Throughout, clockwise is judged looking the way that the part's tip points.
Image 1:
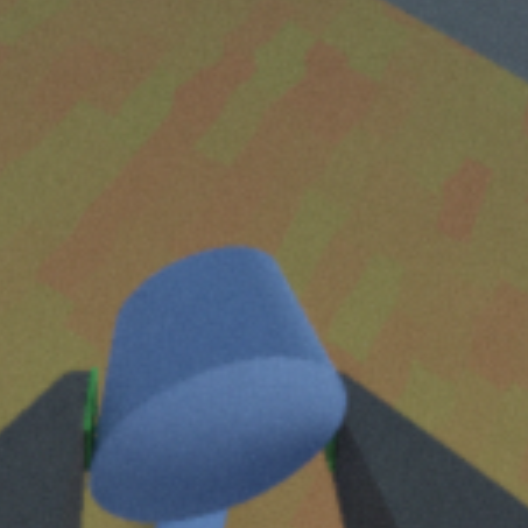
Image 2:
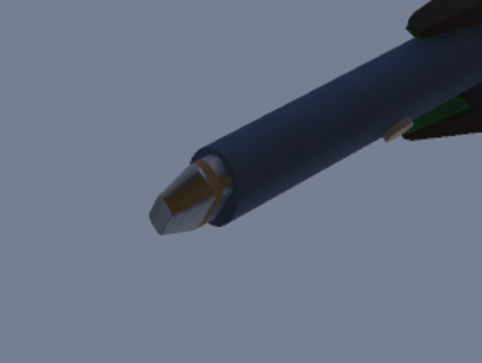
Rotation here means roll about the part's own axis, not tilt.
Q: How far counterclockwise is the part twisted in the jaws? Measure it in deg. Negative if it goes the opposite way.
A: 25
